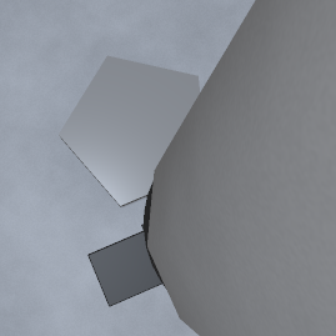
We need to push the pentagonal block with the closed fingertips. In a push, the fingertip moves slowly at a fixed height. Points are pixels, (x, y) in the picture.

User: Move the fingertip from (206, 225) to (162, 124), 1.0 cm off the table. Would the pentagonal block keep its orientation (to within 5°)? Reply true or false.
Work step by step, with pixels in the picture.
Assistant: In the picture, it goes mostly up.
The center of mass is at (138, 130).
The push's line passes right of the center of mass.
Pushing up, right of the center of mass, turns it counterclockwise.
Answer: false
